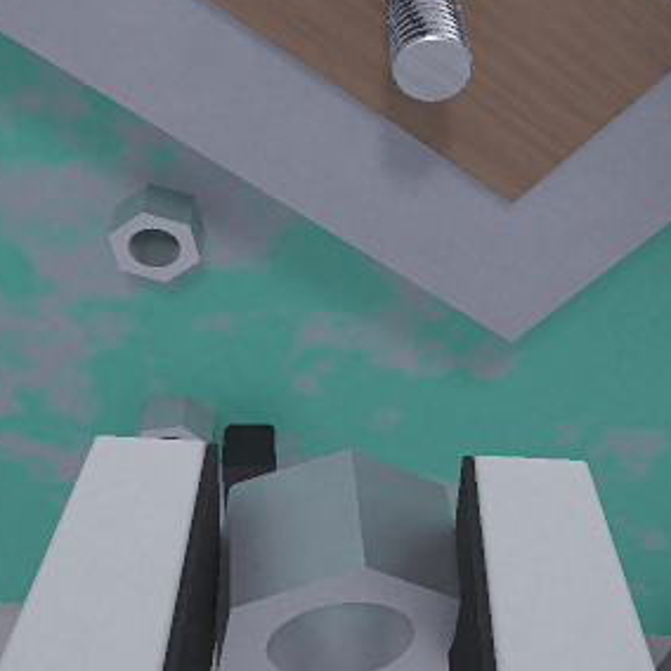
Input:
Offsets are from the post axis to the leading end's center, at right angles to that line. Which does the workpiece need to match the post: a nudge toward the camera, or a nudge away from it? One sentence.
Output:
It needs a nudge toward the camera.

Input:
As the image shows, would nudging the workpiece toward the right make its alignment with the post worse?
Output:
No

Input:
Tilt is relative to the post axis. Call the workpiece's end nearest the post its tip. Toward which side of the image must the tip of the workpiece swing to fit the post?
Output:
Right

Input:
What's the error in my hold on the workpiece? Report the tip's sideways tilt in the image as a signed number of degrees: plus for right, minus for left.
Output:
-5°
